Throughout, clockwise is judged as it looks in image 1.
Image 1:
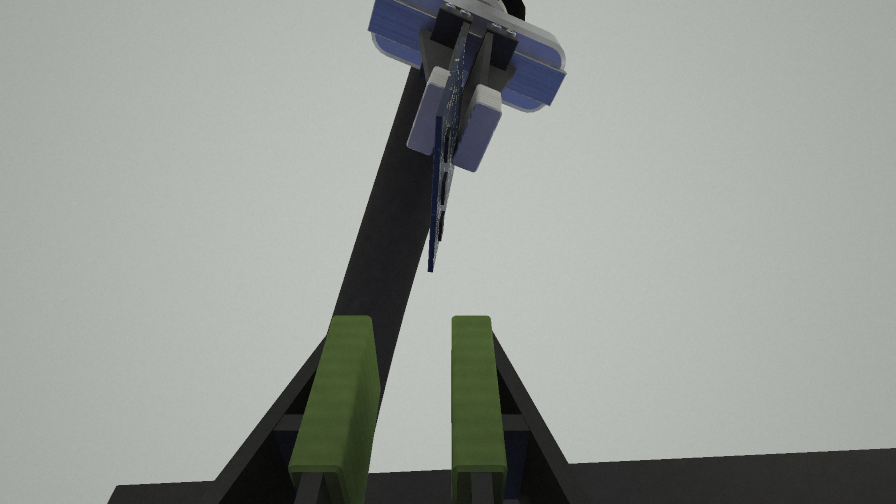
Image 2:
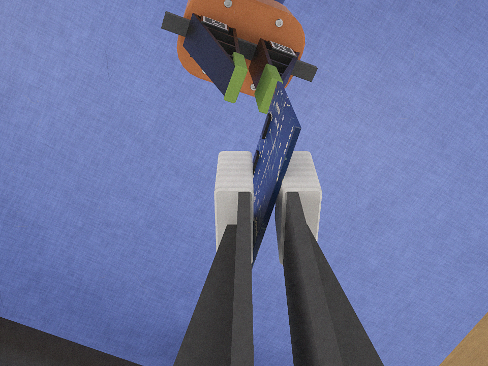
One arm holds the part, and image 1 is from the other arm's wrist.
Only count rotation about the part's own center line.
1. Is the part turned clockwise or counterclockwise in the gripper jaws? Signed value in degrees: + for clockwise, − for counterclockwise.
-16
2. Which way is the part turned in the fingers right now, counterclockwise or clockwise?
counterclockwise
